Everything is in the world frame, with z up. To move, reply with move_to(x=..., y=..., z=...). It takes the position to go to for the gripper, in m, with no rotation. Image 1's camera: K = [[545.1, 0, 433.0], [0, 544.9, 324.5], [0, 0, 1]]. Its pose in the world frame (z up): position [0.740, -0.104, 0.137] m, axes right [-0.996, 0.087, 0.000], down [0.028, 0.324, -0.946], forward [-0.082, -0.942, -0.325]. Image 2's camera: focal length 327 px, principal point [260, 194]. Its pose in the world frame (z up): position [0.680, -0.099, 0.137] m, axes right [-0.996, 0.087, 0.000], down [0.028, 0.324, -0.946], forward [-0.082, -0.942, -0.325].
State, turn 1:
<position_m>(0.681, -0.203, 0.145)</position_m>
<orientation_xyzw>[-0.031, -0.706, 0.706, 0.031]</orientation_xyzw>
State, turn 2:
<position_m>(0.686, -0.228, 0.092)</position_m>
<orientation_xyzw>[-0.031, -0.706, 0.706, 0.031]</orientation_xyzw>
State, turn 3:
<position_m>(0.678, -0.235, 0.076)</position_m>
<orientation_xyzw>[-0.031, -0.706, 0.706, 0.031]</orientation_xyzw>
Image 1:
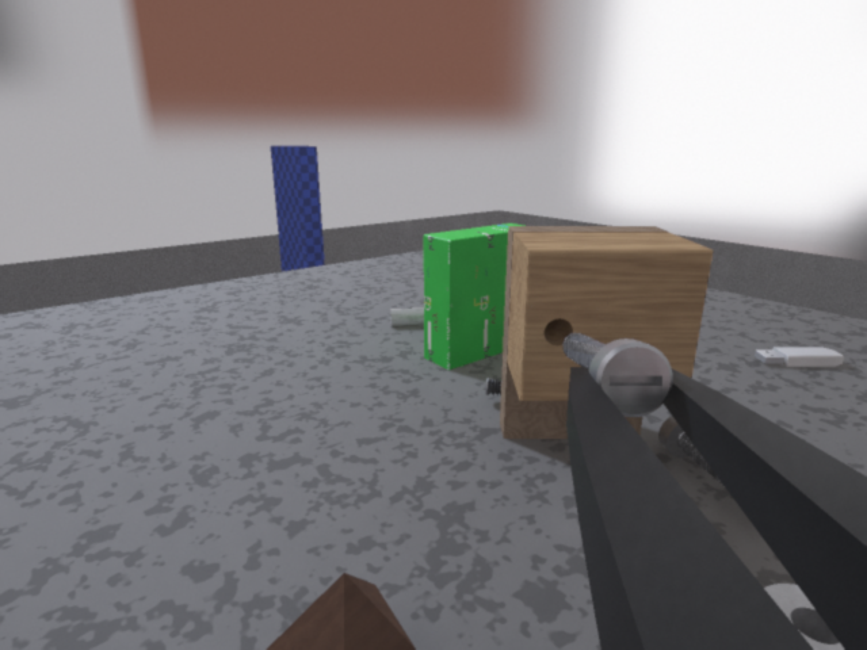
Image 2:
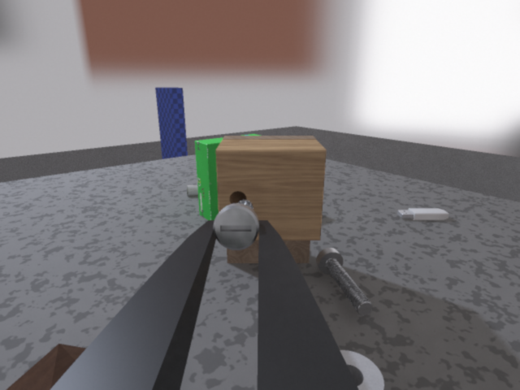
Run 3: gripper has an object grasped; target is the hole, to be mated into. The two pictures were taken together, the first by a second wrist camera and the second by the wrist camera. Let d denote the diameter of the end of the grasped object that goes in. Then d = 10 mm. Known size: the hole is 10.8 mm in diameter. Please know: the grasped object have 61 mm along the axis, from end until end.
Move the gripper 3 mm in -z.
move_to(x=0.678, y=-0.235, z=0.073)
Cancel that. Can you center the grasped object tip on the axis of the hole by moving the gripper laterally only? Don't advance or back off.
move_to(x=0.683, y=-0.235, z=0.078)
